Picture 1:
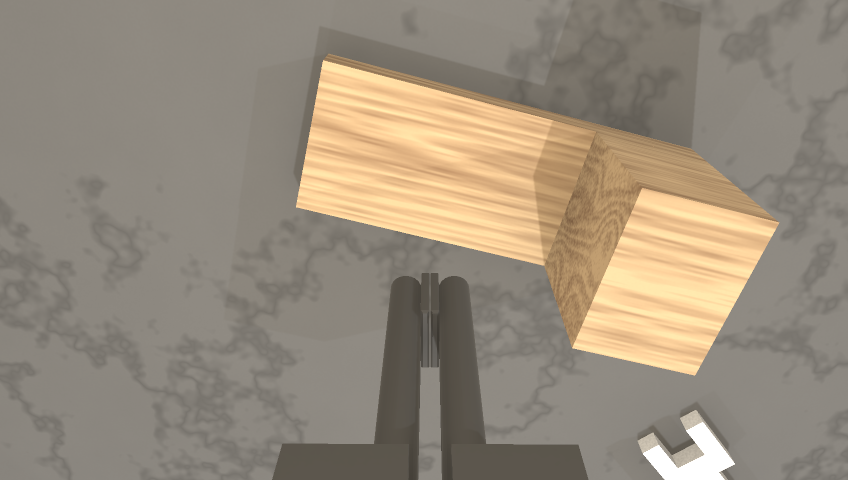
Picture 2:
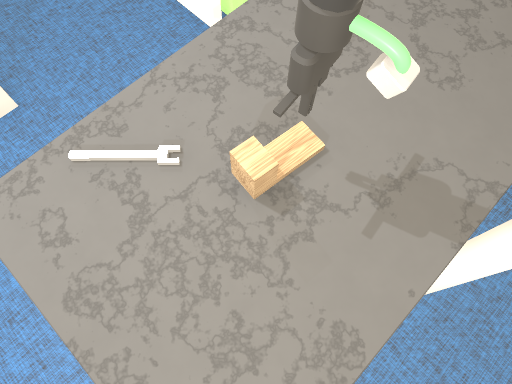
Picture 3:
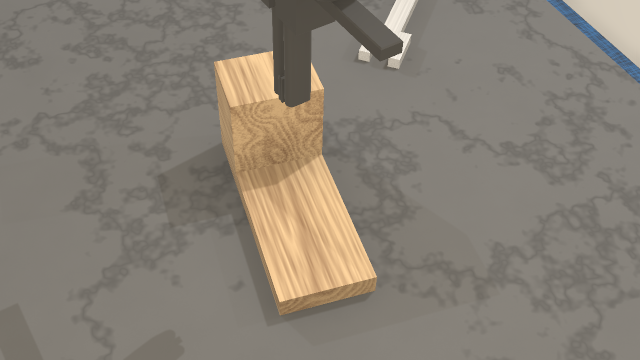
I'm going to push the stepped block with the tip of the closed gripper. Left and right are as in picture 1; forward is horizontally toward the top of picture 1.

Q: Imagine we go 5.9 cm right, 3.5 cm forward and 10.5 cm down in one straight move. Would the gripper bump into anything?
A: No.
